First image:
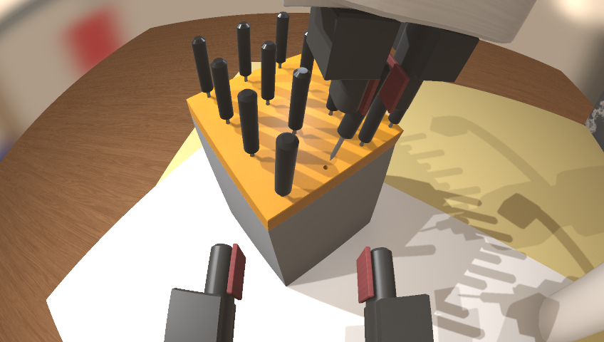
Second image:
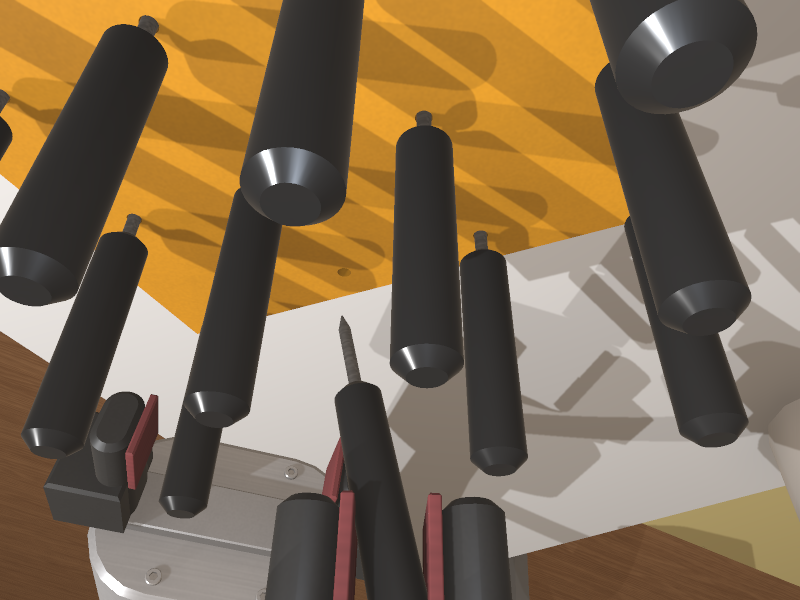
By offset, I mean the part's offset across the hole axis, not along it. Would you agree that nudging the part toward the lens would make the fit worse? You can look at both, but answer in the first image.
Yes
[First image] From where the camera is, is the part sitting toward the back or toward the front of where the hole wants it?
front
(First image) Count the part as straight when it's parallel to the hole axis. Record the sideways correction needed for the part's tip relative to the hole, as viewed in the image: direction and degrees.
Right, 7°
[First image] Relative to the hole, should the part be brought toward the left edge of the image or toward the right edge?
It should be brought toward the left edge.
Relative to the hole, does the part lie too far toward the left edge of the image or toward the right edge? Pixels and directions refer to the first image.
It lies too far toward the right edge.
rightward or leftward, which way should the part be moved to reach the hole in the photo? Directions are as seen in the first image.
leftward
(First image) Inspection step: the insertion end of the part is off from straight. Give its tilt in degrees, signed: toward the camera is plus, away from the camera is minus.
12°
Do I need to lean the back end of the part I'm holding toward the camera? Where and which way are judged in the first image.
Yes.
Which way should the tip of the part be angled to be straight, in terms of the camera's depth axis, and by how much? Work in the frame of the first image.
Away from the camera, 12°
